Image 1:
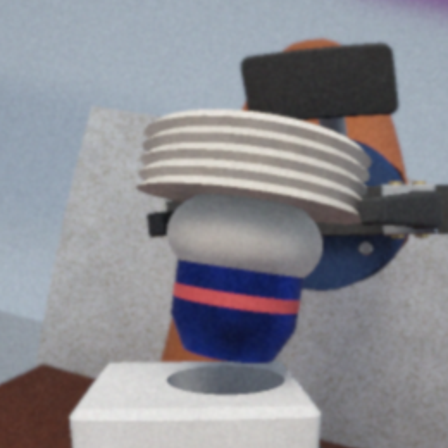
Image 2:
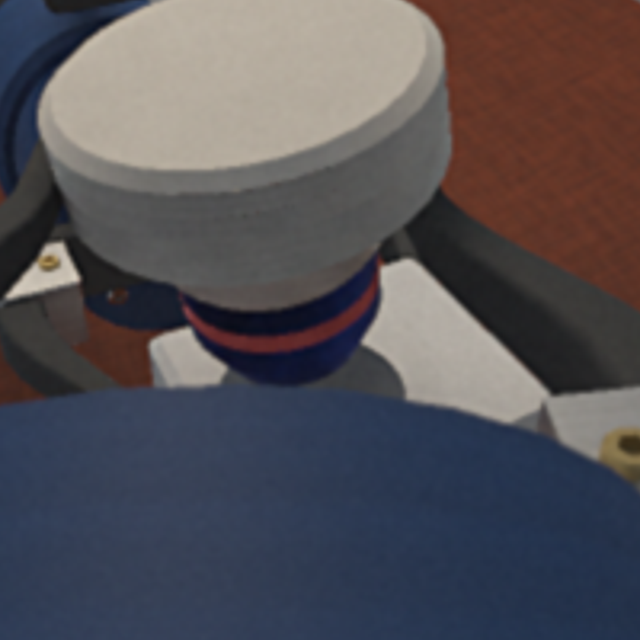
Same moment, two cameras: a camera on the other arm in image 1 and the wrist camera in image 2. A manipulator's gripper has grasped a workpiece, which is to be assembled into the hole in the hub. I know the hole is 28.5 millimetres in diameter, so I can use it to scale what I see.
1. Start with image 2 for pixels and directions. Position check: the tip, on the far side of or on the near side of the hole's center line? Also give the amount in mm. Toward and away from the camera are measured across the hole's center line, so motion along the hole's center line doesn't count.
far side, 5.3 mm
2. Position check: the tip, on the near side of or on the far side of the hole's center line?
far side
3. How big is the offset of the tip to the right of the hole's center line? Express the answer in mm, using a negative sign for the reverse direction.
-2.8
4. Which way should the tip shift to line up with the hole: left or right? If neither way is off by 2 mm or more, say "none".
right
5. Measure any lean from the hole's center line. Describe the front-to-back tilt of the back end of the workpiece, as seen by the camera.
Leaning toward the camera
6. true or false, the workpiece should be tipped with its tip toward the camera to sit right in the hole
true
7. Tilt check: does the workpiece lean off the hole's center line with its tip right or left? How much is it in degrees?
right, 7°
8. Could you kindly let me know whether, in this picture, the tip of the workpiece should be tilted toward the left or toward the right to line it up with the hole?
The tip should be tilted toward the left.
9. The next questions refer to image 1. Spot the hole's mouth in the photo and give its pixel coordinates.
(225, 378)
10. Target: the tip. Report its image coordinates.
(228, 352)
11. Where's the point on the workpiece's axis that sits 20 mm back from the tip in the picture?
(241, 263)
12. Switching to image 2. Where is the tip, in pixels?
(291, 335)
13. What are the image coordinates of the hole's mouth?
(311, 396)
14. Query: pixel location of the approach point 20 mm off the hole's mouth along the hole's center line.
(311, 294)
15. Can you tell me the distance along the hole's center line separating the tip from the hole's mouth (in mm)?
7.7 mm
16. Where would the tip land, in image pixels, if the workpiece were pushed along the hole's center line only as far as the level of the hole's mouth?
(292, 372)
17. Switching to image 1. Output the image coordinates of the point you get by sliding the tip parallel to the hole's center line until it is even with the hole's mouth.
(228, 385)
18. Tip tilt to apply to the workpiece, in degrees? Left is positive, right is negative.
-8°
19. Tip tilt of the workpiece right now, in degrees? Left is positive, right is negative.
+8°
